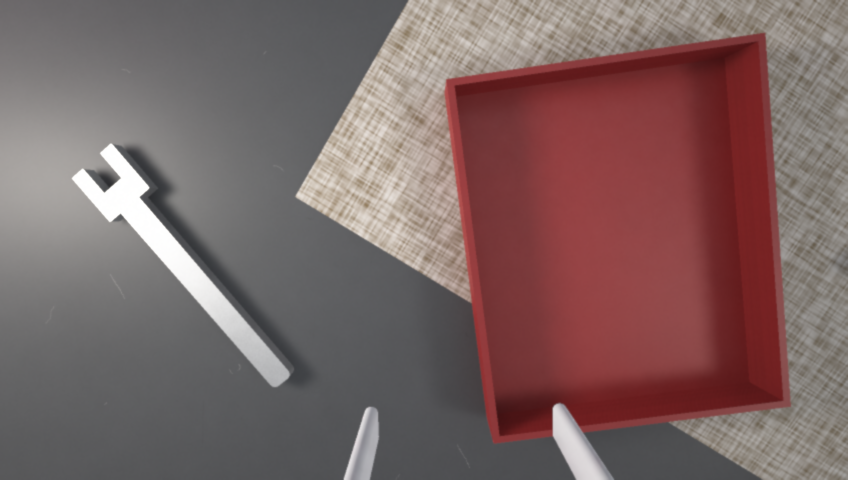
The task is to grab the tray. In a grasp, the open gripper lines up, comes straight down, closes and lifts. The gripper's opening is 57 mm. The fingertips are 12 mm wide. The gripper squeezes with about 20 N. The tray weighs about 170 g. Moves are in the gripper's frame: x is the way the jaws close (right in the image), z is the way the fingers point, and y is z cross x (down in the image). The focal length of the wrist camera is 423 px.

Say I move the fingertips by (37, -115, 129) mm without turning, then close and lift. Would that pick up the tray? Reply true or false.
false

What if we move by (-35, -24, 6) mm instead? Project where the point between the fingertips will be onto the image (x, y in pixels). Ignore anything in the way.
(358, 349)

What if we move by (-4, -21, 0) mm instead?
(450, 360)

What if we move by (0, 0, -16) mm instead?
(470, 452)

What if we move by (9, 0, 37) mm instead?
(478, 376)
